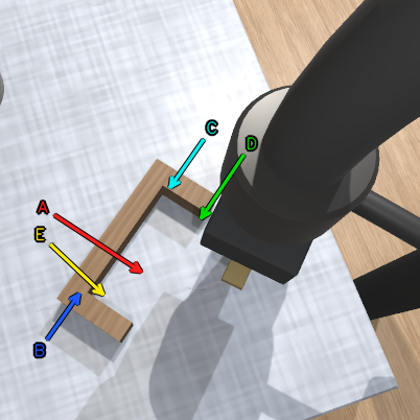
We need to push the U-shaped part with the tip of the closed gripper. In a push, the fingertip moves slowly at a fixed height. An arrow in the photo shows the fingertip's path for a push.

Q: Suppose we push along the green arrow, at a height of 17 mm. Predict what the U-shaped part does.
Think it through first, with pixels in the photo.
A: The push goes from (243, 155) to (201, 217).
In the photo, it goes mostly down.
The center of mass is at (129, 242).
The push's line passes right of the center of mass.
Pushing down, right of the center of mass, turns it clockwise.
Answer: It slides, and turns clockwise by about 10° (seen from above).
